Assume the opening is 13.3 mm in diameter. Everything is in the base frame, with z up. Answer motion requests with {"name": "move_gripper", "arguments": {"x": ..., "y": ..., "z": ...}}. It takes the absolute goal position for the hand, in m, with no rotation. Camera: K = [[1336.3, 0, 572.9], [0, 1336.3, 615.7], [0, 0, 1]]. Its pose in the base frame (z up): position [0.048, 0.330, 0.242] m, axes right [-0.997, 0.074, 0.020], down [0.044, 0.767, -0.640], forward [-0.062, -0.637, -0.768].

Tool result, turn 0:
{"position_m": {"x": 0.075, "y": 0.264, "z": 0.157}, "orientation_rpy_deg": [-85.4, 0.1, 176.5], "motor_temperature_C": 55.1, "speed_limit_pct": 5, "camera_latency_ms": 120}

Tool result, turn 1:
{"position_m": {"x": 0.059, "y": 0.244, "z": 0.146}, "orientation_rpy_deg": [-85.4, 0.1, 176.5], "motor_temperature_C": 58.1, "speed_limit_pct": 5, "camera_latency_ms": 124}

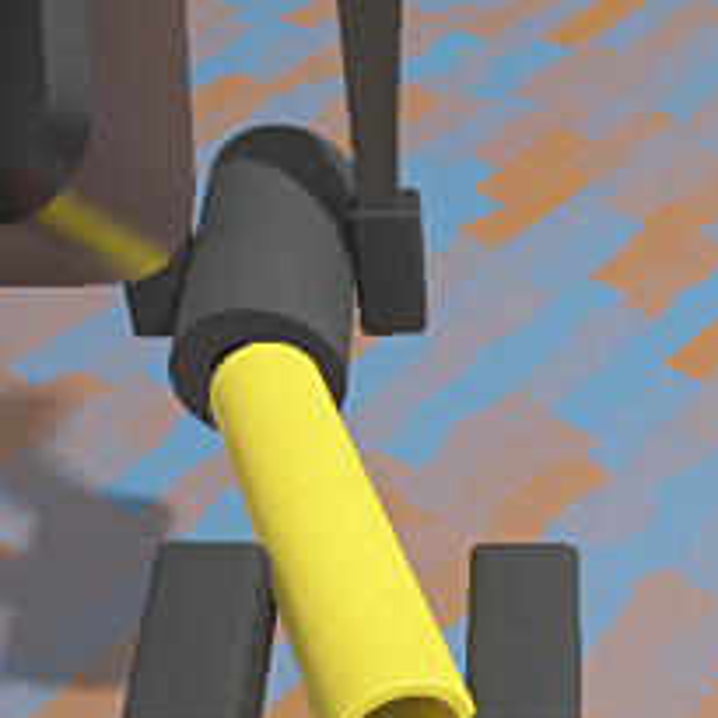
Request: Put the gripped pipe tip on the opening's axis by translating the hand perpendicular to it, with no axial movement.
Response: {"name": "move_gripper", "arguments": {"x": 0.066, "y": 0.244, "z": 0.126}}
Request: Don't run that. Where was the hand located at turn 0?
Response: {"x": 0.075, "y": 0.264, "z": 0.157}
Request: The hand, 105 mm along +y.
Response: {"name": "move_gripper", "arguments": {"x": 0.059, "y": 0.349, "z": 0.146}}
